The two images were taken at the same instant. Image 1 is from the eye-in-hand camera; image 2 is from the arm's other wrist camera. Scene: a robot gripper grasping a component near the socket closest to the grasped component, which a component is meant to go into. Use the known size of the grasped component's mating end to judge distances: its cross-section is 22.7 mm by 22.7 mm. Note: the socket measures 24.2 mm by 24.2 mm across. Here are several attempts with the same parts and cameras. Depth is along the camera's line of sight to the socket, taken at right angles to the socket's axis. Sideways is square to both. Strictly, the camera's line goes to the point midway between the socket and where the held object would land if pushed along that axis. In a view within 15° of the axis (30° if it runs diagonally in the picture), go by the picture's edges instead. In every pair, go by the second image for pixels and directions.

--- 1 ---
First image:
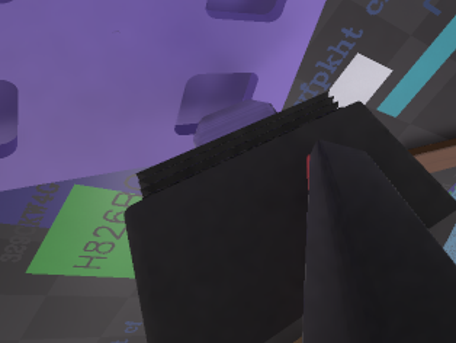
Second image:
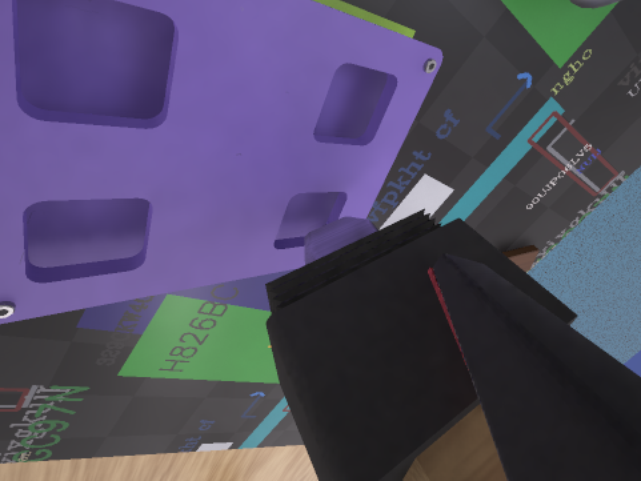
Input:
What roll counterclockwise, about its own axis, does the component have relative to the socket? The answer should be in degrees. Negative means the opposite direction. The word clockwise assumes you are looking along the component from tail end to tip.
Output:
23

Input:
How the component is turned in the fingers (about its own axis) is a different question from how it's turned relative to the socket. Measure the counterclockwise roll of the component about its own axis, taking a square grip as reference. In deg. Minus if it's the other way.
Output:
23

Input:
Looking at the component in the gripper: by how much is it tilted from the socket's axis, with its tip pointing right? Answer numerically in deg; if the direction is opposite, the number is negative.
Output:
0

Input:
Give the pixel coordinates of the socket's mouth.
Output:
x=311, y=220

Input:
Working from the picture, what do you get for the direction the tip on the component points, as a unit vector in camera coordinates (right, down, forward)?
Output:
[-0.49, -0.52, 0.70]

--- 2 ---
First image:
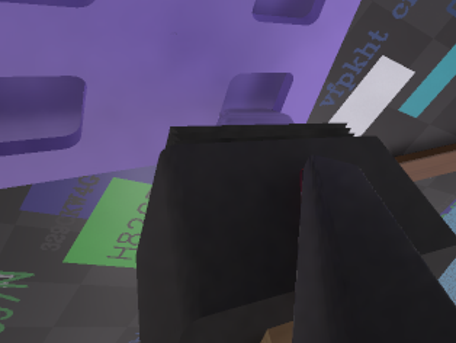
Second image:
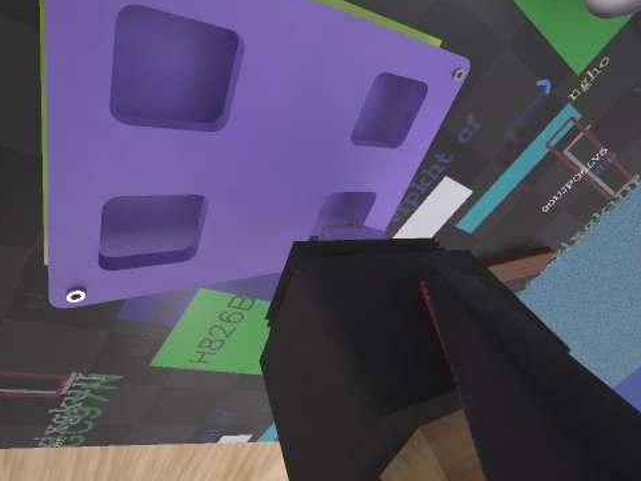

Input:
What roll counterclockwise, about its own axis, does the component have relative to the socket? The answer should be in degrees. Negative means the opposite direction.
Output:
0

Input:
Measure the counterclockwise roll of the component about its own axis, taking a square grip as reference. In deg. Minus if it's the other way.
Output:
0

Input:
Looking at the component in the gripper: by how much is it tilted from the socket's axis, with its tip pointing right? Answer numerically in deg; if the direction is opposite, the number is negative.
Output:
4

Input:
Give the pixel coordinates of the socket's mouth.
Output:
x=343, y=218

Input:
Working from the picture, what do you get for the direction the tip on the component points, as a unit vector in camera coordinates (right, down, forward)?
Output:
[-0.39, -0.50, 0.78]

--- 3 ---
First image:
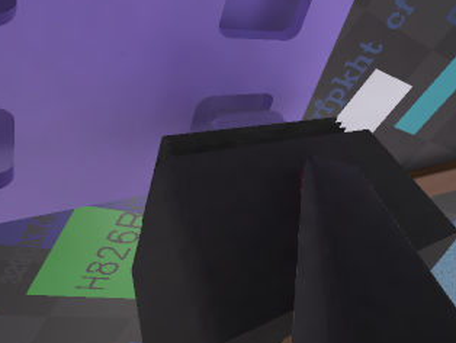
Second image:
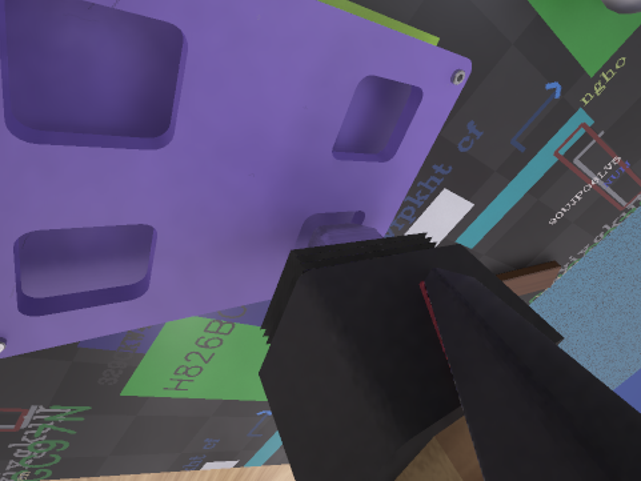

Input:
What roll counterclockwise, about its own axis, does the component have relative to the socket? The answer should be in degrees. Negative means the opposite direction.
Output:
0

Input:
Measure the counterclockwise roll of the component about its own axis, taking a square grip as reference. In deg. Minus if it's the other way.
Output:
0

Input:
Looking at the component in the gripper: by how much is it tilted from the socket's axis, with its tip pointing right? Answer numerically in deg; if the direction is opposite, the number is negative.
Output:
0

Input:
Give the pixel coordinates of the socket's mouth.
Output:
x=326, y=241

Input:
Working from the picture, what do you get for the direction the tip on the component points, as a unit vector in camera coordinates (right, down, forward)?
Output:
[-0.47, -0.52, 0.71]

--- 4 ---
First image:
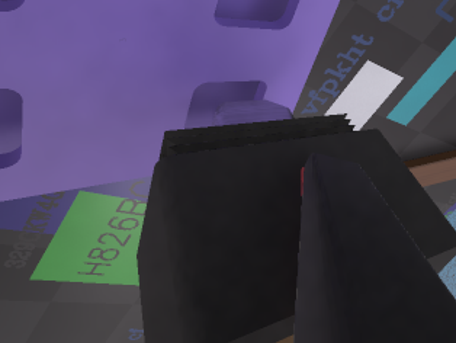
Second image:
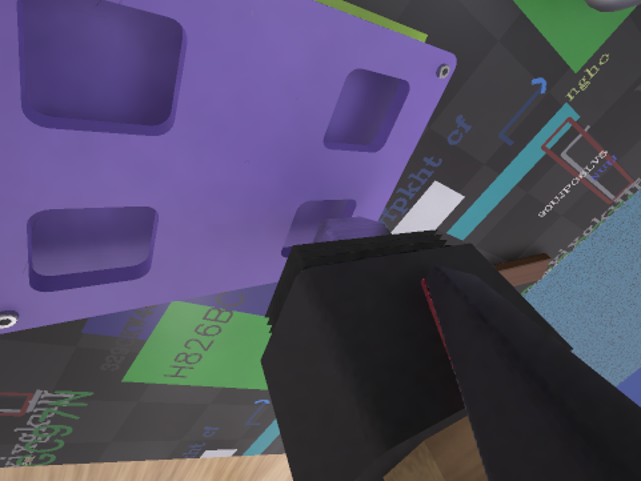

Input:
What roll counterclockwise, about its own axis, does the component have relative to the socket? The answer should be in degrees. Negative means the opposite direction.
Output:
3

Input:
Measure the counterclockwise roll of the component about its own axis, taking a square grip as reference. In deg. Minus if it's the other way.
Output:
3

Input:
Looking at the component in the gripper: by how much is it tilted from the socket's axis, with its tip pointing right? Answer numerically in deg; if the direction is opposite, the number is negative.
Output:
5

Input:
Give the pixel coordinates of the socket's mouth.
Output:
x=319, y=228

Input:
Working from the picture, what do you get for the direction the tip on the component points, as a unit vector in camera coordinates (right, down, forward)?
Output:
[-0.41, -0.57, 0.71]

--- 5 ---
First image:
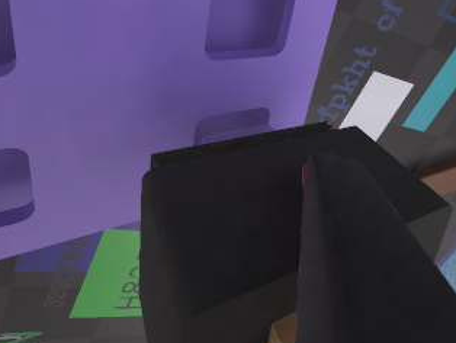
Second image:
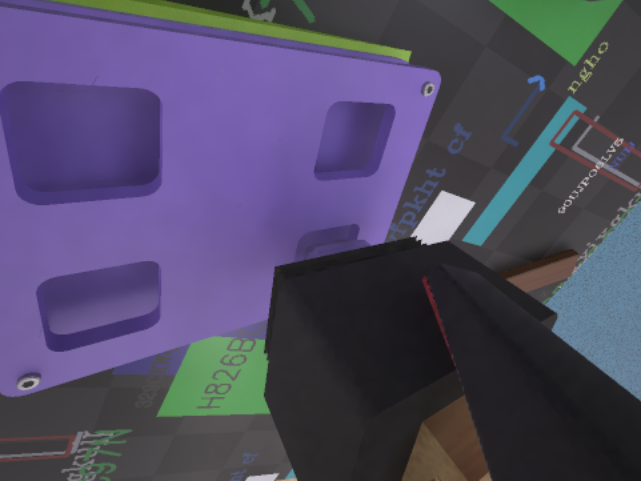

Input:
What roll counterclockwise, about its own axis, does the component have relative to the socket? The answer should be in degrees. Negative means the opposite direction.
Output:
0

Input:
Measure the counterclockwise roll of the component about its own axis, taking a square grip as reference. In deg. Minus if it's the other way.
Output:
6

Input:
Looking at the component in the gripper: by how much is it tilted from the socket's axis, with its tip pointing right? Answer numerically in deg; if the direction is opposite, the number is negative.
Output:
-4

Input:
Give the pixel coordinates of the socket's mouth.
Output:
x=325, y=256

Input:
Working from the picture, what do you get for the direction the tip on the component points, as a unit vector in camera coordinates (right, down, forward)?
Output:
[-0.50, -0.35, 0.79]
